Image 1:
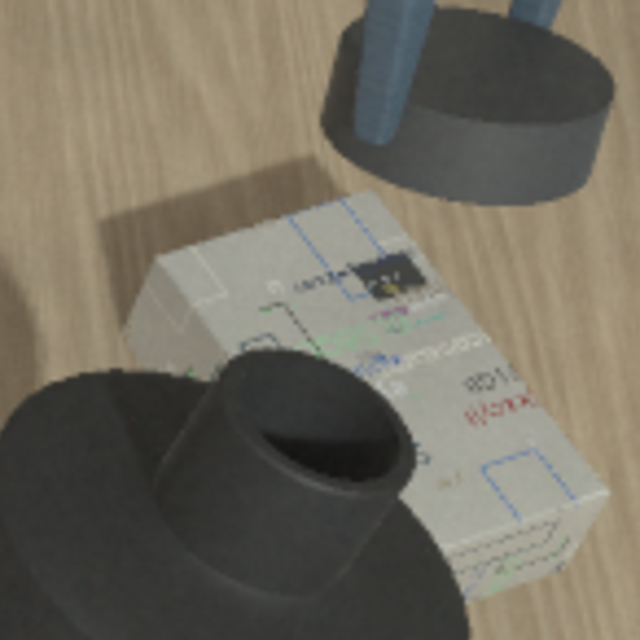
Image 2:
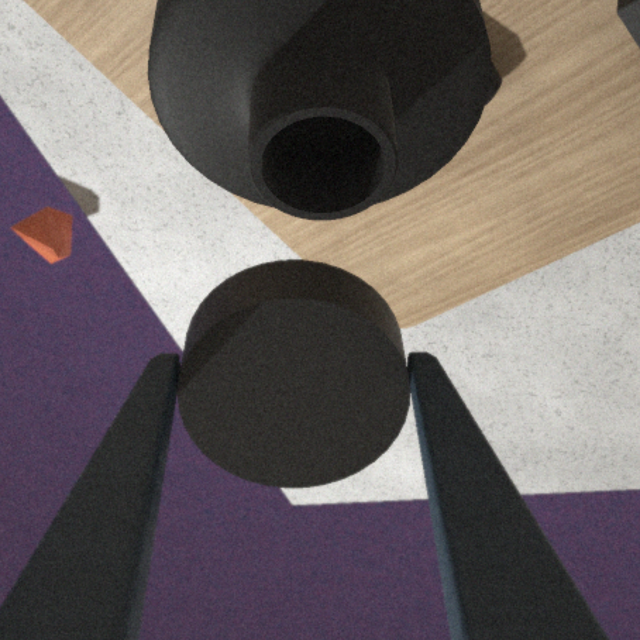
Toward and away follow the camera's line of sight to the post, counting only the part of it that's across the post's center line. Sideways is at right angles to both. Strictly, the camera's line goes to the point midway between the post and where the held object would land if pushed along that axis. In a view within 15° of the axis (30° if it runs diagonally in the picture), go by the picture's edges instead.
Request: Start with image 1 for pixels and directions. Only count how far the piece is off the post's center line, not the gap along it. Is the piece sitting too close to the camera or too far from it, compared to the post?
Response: Too close
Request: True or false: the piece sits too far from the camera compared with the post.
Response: False
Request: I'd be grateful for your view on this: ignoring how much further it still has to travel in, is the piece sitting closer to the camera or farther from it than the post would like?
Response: closer
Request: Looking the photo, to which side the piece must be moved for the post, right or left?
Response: Right
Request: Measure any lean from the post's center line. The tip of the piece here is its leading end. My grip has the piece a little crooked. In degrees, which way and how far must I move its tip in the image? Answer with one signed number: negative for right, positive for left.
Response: 16°
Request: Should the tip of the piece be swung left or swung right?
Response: It should be swung left.
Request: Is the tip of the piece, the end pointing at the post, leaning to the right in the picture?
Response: Yes
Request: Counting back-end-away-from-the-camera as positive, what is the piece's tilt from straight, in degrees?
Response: 4 degrees
